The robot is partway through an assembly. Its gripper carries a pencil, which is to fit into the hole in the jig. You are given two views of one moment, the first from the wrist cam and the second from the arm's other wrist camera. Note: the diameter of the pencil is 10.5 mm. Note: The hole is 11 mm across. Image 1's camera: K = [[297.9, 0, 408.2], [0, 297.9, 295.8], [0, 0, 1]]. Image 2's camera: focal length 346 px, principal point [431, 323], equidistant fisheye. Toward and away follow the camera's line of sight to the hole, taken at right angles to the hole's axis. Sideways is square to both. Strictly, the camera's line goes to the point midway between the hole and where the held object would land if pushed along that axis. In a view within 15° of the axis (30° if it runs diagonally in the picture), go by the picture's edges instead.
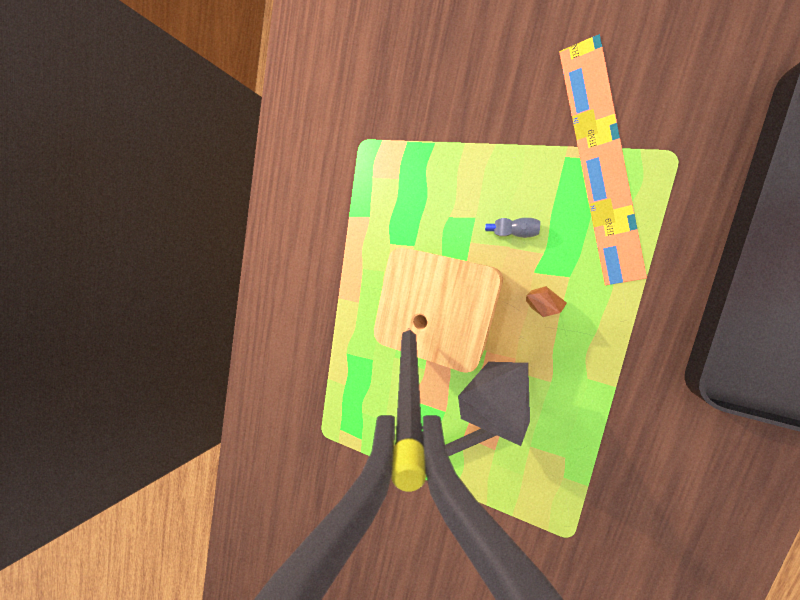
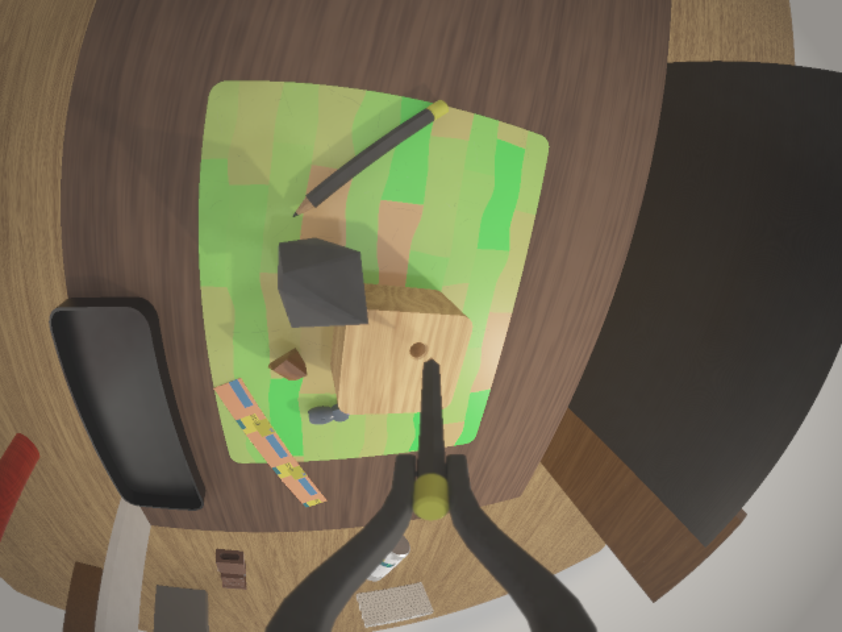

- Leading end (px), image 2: [431, 358]
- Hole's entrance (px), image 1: [419, 322]
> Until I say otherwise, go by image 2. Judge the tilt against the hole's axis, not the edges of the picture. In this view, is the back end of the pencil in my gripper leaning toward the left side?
Yes
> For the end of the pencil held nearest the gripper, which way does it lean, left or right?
left
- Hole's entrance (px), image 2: [418, 350]
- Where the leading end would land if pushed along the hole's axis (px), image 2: [423, 346]
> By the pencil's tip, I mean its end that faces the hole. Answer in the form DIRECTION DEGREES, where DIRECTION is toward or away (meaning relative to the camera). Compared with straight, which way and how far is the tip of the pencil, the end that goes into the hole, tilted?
away 19.3
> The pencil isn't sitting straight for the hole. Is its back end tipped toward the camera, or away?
Toward
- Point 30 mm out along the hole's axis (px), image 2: [434, 376]
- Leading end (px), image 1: [408, 328]
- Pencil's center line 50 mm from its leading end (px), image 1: [408, 364]
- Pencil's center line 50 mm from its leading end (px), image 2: [431, 397]
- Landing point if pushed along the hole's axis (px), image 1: [415, 325]
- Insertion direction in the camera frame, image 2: [-0.34, -0.42, 0.84]
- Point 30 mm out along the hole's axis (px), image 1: [405, 329]
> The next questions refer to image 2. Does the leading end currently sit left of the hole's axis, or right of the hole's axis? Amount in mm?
Right, 4.2 mm
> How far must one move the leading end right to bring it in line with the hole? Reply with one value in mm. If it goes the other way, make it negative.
-4.2
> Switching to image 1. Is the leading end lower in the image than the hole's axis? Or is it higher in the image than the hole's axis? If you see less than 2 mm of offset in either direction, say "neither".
neither
